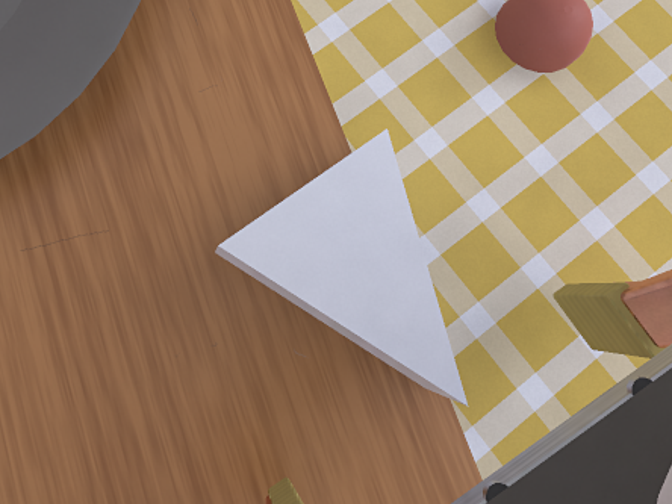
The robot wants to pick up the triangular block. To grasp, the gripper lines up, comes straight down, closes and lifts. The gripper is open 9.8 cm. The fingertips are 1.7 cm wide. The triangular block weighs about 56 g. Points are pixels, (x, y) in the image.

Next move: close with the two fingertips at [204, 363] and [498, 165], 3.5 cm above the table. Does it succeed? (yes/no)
no
